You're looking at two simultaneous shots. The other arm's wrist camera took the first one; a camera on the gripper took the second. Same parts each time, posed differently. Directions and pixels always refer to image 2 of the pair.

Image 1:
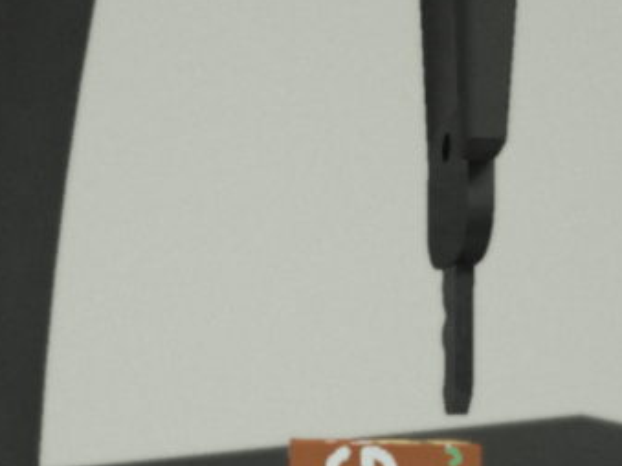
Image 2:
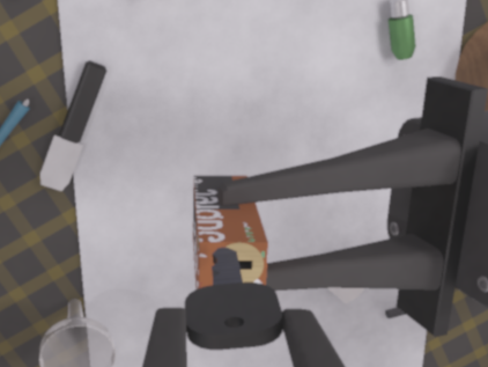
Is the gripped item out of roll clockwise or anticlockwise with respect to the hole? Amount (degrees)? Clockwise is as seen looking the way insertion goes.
Anticlockwise, 7°

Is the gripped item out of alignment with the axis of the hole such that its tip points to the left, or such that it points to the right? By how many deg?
0°

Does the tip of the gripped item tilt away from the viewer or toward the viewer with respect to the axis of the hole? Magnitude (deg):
0°

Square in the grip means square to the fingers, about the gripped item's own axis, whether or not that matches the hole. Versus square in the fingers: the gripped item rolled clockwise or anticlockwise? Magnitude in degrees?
Anticlockwise, 7°

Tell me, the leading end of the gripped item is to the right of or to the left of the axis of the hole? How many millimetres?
Left, 3.5 mm

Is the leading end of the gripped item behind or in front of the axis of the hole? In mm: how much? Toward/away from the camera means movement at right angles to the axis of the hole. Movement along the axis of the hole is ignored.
In front, 6.3 mm

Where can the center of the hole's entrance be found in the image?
(239, 264)

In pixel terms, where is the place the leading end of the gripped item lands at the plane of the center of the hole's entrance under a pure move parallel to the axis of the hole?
(221, 245)

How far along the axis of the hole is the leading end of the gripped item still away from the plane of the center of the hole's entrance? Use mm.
3.5 mm

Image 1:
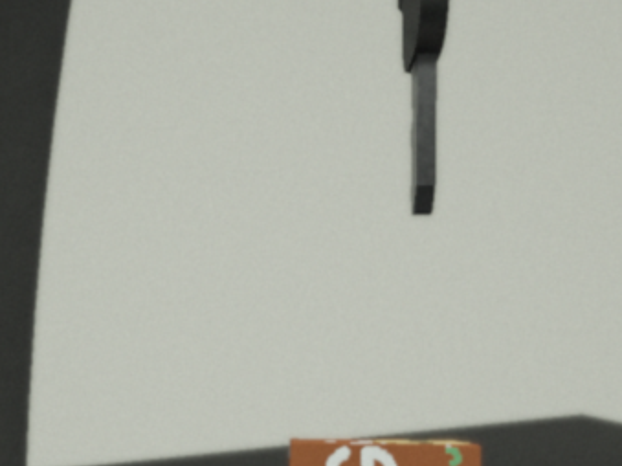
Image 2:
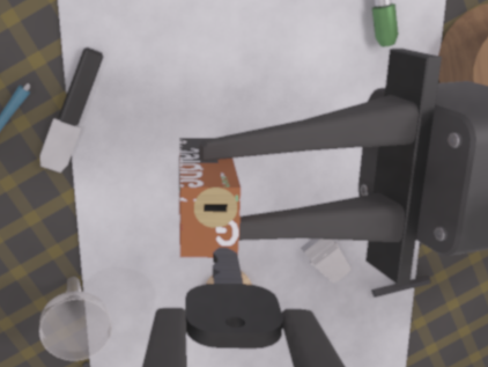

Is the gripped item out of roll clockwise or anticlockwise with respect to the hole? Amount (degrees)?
0°

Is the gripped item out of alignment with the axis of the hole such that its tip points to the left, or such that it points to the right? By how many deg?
0°

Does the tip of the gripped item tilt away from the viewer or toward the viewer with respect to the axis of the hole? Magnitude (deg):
0°

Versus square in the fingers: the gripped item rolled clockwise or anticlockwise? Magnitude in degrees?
0°

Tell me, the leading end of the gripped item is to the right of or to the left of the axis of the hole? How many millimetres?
0.0 mm

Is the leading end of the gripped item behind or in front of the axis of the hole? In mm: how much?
0.0 mm

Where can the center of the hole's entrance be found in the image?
(215, 207)

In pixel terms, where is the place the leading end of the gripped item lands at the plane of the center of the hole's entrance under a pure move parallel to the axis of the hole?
(215, 207)

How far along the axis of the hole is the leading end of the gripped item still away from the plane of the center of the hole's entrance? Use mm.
29.4 mm

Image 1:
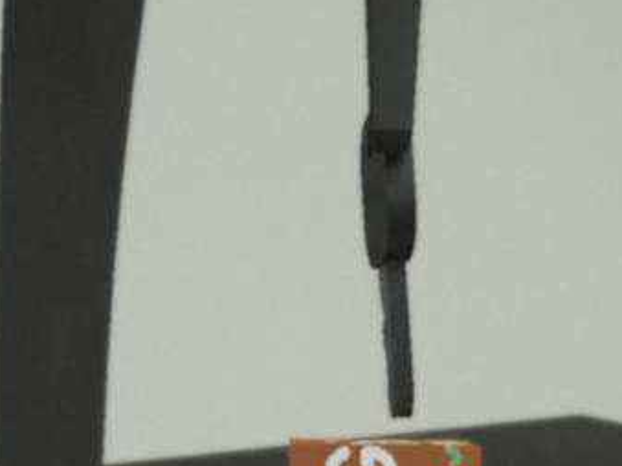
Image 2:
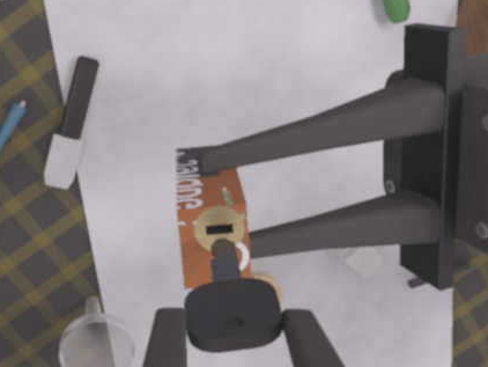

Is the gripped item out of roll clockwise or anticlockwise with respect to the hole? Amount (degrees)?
Anticlockwise, 4°

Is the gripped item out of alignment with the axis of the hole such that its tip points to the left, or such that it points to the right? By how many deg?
0°

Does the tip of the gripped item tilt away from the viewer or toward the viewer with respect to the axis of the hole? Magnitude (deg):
Toward, 5°

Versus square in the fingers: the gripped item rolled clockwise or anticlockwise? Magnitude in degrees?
Anticlockwise, 9°

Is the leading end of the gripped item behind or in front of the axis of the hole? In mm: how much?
Behind, 2.3 mm

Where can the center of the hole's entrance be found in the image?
(219, 229)

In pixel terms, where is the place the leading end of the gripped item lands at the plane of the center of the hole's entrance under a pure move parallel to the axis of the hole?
(220, 237)

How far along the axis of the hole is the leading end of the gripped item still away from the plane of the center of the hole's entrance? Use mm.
3.0 mm
